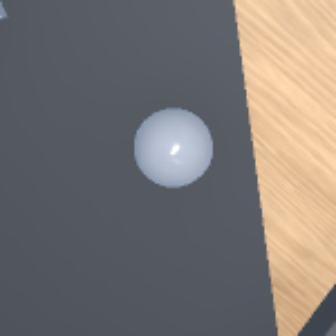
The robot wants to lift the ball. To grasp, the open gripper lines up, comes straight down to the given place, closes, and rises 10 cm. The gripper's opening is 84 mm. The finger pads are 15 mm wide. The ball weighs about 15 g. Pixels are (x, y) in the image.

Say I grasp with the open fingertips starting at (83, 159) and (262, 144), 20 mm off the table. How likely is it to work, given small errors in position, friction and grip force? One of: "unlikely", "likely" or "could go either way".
likely
